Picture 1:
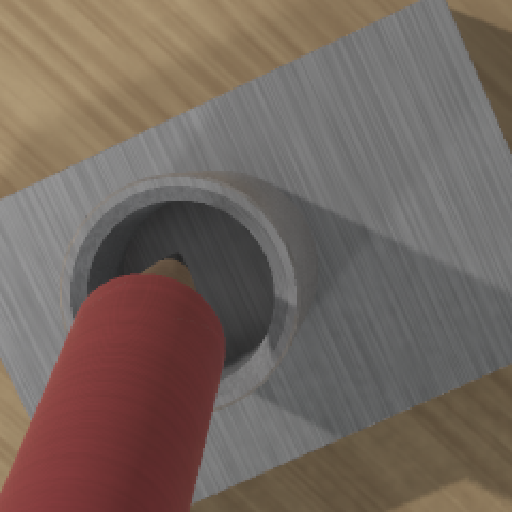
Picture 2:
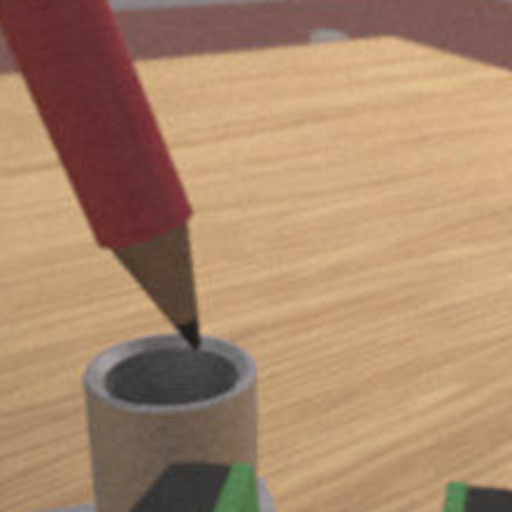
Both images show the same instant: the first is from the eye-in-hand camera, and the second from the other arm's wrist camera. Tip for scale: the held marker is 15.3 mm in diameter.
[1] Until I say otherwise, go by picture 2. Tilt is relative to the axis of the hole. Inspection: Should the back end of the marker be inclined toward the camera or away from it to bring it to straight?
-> The back end should be inclined 7° toward the camera.

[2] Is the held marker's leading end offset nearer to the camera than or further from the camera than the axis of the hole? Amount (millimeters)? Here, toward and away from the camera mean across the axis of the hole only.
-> 1.7 mm nearer

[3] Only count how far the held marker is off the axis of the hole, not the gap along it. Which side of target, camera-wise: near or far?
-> Near.

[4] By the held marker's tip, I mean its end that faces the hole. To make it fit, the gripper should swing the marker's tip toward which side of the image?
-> Left

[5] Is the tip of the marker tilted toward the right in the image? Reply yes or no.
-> yes

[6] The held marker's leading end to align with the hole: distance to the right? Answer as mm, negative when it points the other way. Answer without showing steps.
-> -4.1

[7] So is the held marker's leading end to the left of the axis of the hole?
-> No
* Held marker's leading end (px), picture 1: (176, 259)
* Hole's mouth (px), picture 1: (178, 296)
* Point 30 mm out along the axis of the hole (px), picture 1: (138, 322)
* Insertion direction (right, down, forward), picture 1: [0.07, -0.18, 0.98]
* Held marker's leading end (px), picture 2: (197, 347)
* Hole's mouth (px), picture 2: (171, 368)
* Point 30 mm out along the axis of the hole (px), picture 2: (162, 196)
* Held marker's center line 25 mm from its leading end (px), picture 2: (136, 205)
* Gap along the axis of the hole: 4.6 mm
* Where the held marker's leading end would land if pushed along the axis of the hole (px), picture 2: (198, 372)
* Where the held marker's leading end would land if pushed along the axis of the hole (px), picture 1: (181, 256)
